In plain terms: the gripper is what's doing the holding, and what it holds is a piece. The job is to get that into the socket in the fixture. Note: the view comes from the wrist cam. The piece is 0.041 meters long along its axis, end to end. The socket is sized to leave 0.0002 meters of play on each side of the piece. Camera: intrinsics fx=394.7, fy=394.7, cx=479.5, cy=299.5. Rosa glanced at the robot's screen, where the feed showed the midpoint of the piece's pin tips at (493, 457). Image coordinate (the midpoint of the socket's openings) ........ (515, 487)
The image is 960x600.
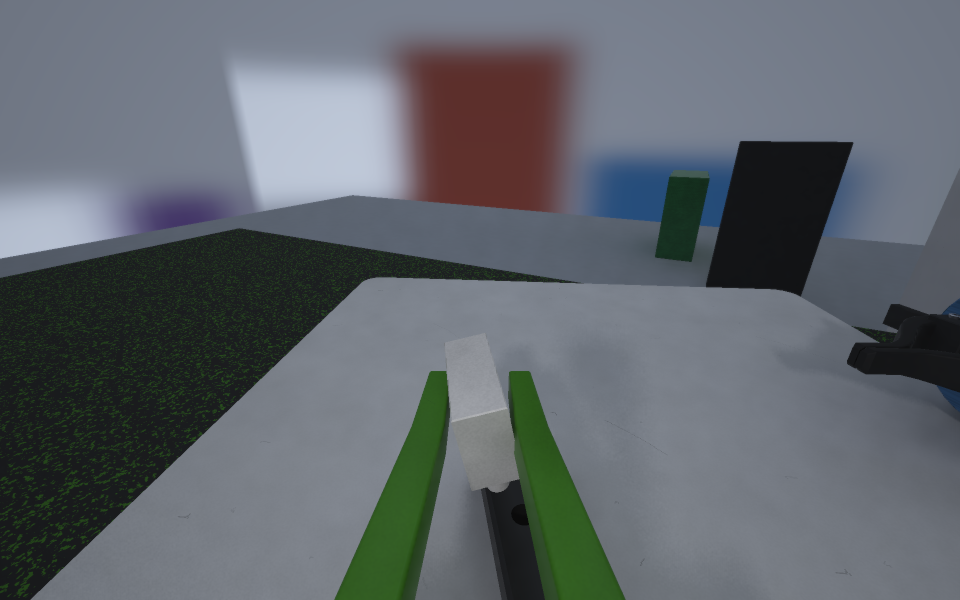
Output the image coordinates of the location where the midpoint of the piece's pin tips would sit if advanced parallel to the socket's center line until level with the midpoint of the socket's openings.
(492, 481)
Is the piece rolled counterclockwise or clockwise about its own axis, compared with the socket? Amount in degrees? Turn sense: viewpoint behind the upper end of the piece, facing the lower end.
Clockwise, 2°
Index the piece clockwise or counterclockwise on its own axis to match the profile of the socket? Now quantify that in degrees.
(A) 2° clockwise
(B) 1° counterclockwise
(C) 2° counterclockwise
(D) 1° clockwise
C
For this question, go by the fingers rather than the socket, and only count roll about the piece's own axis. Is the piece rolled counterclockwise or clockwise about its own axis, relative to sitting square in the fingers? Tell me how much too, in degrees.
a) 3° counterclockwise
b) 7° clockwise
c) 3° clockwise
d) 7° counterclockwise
d
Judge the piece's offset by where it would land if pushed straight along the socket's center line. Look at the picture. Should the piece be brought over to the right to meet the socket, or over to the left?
right
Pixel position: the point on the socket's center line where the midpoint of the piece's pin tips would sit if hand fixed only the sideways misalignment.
(516, 463)
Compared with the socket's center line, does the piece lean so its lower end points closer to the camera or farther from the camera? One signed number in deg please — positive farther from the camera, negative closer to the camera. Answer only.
4
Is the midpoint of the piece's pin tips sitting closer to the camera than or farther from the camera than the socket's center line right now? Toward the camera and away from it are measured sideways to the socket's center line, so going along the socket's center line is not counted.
Farther
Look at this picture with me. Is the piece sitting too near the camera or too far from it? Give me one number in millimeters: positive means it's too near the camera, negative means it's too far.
-2.1 mm
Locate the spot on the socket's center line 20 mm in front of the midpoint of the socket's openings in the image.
(517, 447)
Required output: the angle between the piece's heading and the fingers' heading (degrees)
87°
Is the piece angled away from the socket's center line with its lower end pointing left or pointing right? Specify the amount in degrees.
Right, 11°
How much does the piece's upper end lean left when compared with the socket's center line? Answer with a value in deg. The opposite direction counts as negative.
11
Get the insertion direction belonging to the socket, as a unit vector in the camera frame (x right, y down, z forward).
[0.00, 0.92, 0.39]
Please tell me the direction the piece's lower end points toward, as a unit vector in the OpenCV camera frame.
[0.19, 0.88, 0.43]
